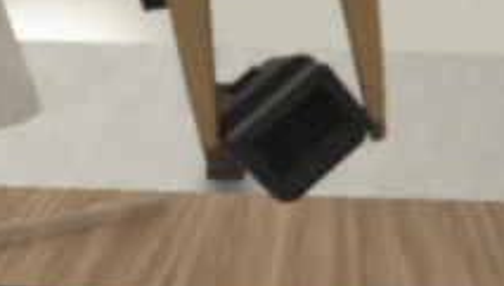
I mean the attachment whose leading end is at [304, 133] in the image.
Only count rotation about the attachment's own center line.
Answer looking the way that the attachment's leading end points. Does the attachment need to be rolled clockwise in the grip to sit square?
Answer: no
